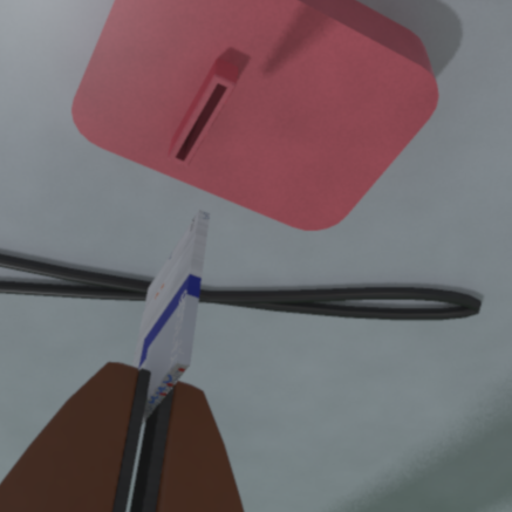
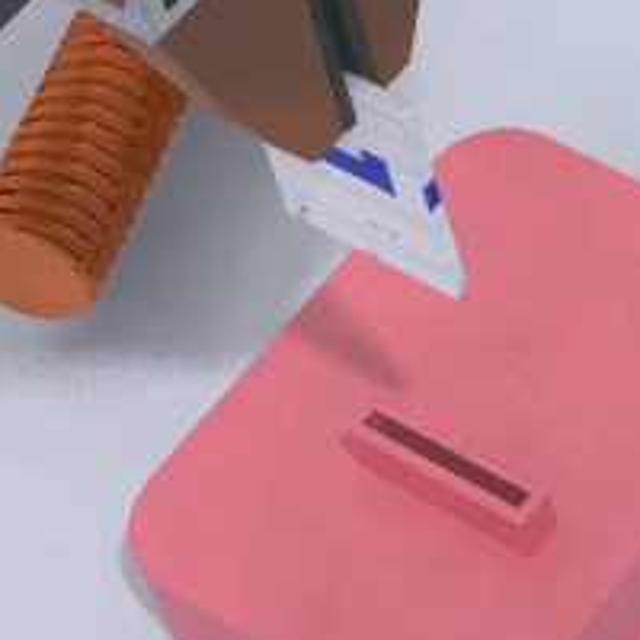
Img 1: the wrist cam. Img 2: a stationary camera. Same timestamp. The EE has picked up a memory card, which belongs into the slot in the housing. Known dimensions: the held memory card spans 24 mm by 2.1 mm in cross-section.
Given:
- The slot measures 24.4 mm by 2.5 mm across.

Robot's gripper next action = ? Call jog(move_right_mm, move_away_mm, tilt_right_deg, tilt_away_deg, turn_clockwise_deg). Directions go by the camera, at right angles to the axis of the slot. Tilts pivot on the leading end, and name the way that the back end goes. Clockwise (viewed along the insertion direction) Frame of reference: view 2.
jog(0.0, 0.0, 0, 0, 0)
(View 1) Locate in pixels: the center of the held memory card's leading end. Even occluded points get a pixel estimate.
(177, 252)
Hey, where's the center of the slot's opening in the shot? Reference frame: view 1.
(200, 124)
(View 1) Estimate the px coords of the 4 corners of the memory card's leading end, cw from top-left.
(199, 208), (210, 213), (158, 290), (148, 287)
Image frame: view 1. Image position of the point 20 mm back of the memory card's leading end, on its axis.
(162, 339)
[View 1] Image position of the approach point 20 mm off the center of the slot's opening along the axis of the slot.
(190, 177)
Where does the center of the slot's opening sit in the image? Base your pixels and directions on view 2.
(445, 458)
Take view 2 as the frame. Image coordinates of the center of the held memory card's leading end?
(377, 249)
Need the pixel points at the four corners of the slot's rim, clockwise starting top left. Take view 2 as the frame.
(373, 408), (531, 493), (518, 509), (360, 423)
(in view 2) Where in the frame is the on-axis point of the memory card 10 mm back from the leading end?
(359, 194)
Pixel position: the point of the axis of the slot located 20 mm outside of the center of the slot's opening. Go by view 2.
(414, 363)
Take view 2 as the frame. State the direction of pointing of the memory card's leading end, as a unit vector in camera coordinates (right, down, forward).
[0.08, 0.67, 0.74]
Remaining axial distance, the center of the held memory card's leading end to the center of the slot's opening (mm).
42 mm
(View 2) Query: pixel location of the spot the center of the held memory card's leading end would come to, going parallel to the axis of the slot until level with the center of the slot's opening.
(445, 458)
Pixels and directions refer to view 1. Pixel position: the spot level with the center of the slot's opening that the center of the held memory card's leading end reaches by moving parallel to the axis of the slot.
(200, 124)
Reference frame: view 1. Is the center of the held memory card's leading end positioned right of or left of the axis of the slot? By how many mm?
0 mm
